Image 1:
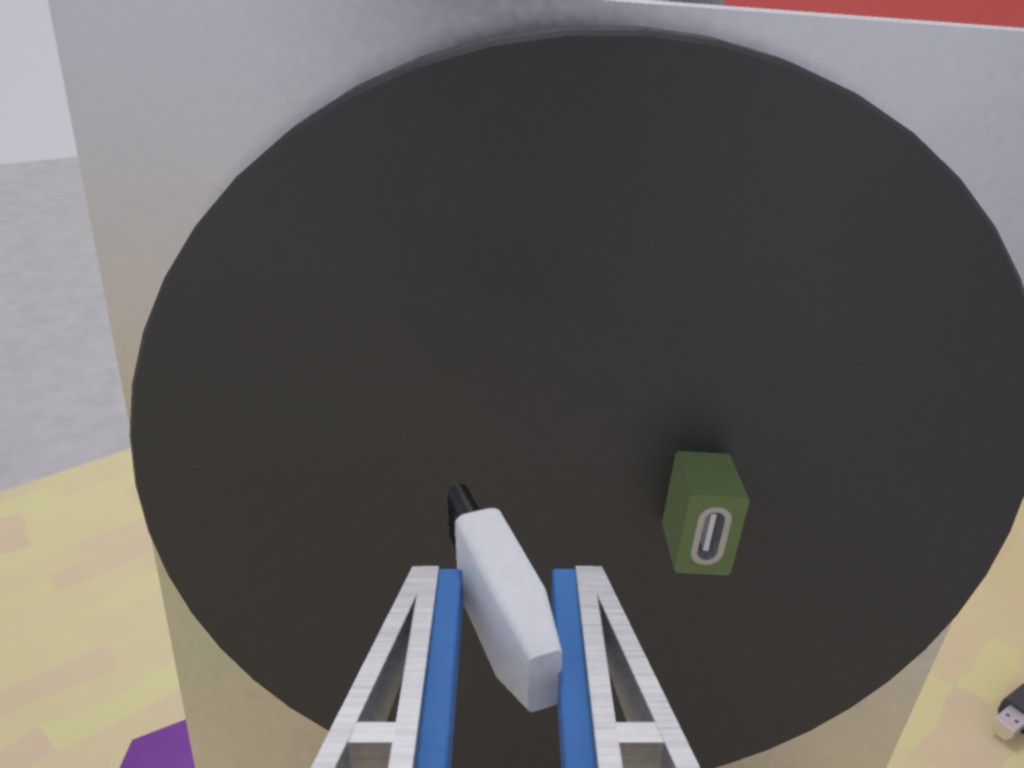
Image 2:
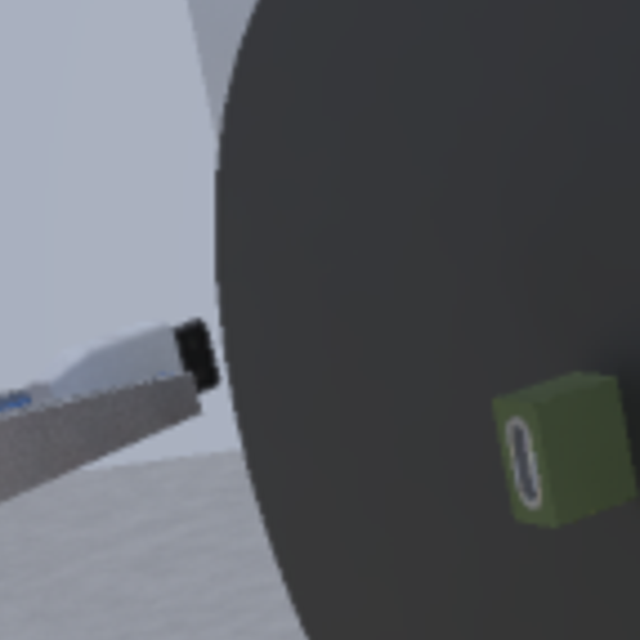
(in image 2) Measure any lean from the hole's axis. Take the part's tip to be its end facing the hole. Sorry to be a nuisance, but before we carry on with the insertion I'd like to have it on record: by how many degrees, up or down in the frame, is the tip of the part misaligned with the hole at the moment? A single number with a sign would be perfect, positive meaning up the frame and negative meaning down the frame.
+4°

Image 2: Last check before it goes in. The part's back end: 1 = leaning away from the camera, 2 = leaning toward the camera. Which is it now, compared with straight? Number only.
2

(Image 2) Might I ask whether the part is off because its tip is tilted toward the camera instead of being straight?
No

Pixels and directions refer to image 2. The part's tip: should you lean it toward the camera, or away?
toward

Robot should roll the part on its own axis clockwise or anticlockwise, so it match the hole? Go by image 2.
clockwise

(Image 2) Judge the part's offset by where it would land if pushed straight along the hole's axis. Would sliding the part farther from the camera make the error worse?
Yes

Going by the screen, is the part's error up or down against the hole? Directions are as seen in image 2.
The error is up on the screen.

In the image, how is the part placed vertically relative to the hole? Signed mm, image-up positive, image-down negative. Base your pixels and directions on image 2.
+22.5 mm

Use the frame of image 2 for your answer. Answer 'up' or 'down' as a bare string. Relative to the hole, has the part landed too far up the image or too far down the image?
up
